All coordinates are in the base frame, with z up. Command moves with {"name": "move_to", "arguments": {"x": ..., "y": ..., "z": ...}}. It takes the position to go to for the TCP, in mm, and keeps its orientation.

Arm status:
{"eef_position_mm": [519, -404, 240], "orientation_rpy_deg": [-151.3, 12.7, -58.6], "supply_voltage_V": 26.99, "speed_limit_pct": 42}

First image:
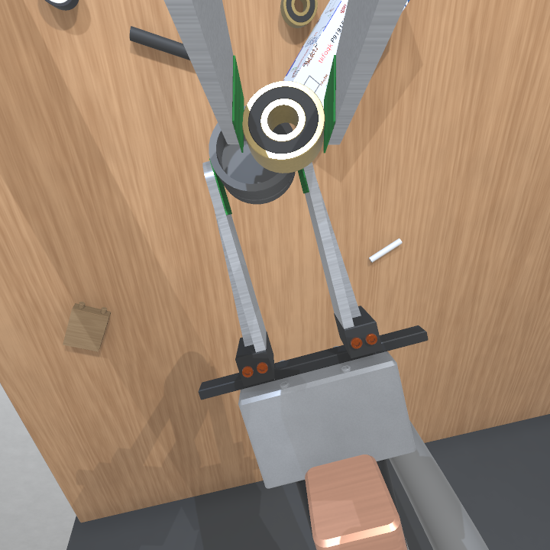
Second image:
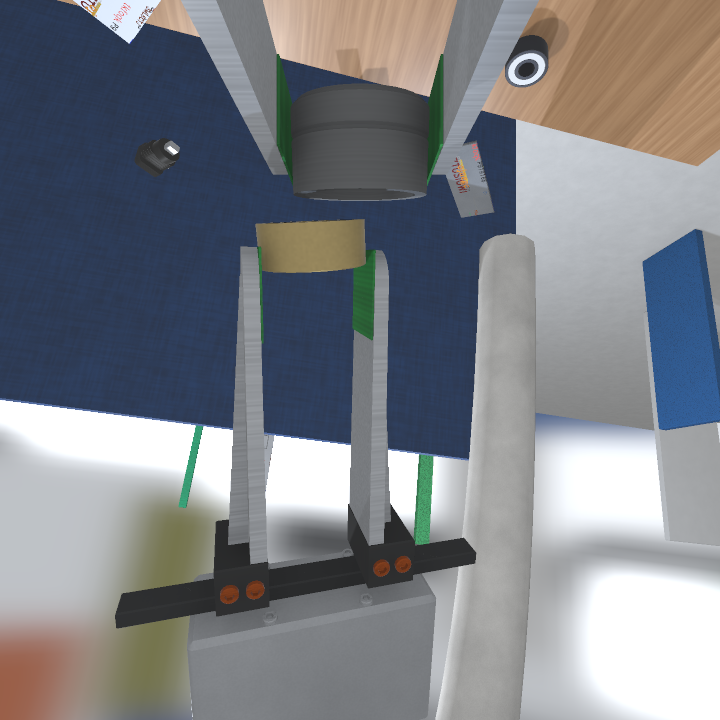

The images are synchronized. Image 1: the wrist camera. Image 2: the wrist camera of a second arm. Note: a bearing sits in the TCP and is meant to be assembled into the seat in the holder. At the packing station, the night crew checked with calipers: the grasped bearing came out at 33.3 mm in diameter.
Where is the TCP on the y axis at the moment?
-404
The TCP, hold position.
{"name": "move_to", "arguments": {"x": 519, "y": -404, "z": 240}}
